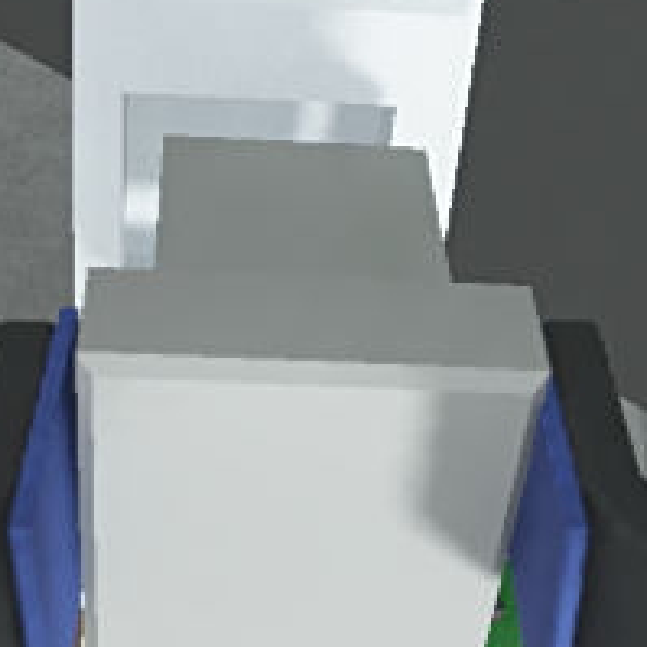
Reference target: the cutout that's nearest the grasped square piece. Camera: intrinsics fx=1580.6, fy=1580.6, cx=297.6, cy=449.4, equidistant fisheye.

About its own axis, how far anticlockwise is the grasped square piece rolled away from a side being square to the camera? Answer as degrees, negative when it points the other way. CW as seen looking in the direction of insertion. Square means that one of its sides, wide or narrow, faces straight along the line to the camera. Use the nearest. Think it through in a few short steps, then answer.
Across its tip, its midline runs from (166, 239) to (404, 250)
Square to the camera, that would run from (166, 250) to (405, 239)
So it's rolled about 6° clockwise
Final answer: -6
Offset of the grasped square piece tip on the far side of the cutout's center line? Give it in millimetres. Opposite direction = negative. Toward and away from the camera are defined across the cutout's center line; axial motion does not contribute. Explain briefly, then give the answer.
Tip at (285, 244), cutout at (252, 211)
Gap along the axis ≈ 4.5 mm
Pushed straight in, it lands at (284, 212)
Its miss has a component of 1.3 px further from the camera
Scale that way ≈ 10.28 px/mm
Offset = 1.3 / 10.28 = 0.1 mm
Final answer: +0.1
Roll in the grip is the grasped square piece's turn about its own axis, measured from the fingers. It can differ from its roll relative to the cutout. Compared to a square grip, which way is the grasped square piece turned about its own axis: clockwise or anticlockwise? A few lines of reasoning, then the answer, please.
Across its tip, its midline runs from (166, 239) to (404, 250)
Square in the fingers, that would run from (166, 247) to (405, 242)
So it's rolled about 4° clockwise
Final answer: clockwise
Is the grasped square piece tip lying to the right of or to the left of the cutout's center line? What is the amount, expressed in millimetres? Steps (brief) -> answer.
Tip at (285, 244), cutout at (252, 211)
Gap along the axis ≈ 4.5 mm
Pushed straight in, it lands at (284, 212)
Its miss has a component of 32.5 px to the right
Scale that way ≈ 12.45 px/mm
Offset = 32.5 / 12.45 = 2.6 mm
Final answer: 2.6 mm right
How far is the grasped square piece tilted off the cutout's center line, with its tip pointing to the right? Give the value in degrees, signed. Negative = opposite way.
0
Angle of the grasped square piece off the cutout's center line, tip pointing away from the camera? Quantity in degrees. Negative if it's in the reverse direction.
0
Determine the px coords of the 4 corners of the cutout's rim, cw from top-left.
(122, 92), (397, 106), (368, 320), (119, 310)
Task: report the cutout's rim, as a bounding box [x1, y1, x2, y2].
[119, 92, 397, 320]
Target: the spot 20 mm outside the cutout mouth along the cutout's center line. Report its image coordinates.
(254, 370)
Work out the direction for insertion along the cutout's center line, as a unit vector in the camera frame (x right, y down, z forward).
[-0.03, -0.68, 0.74]
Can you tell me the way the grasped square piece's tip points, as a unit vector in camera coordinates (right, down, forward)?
[-0.03, -0.68, 0.74]
